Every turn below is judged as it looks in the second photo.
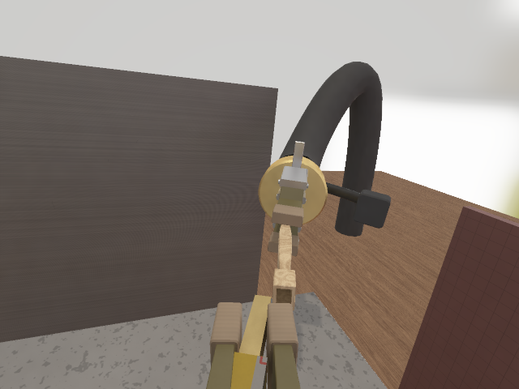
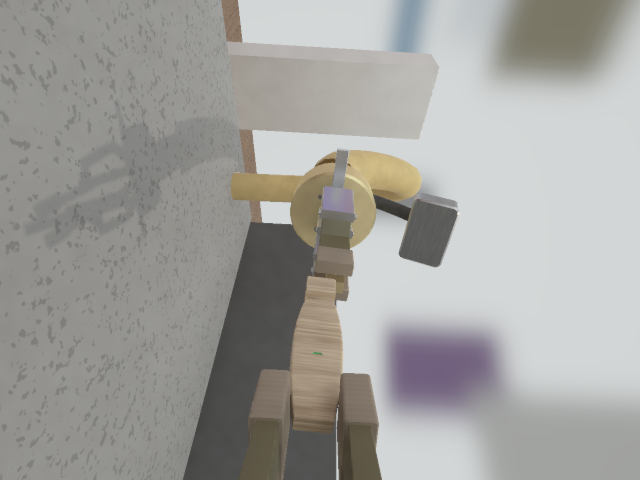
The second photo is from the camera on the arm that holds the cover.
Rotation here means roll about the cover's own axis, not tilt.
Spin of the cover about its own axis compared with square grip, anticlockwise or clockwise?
Clockwise
